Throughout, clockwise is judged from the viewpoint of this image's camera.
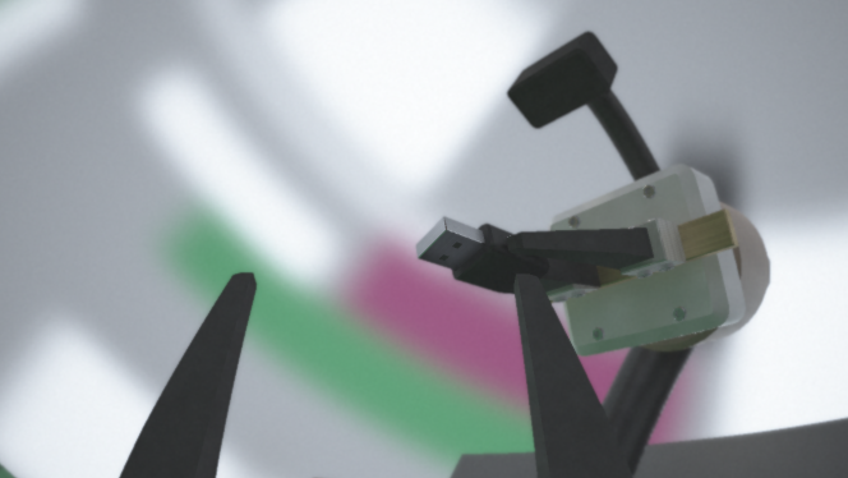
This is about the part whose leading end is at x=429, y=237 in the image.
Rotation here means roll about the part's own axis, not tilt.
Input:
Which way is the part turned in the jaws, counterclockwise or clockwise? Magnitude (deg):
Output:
Counterclockwise, 17°
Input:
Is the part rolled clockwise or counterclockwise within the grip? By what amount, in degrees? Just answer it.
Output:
Counterclockwise, 17°
